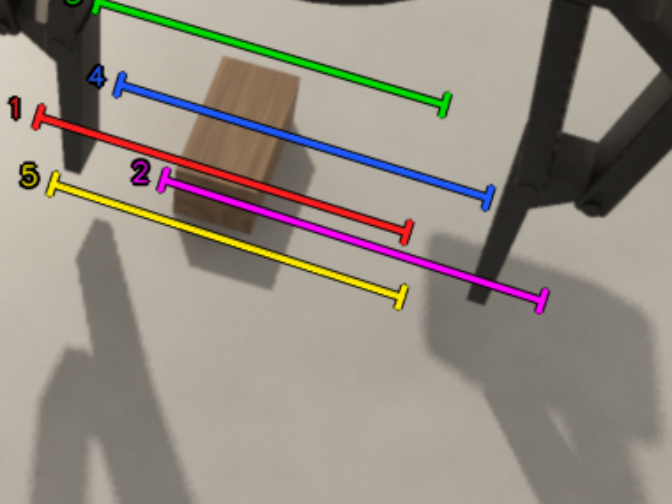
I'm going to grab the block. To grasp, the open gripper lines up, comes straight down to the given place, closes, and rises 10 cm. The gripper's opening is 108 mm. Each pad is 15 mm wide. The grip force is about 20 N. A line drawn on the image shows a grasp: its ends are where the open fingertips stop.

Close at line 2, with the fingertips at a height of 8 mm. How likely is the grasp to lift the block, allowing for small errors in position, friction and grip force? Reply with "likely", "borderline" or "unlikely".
unlikely
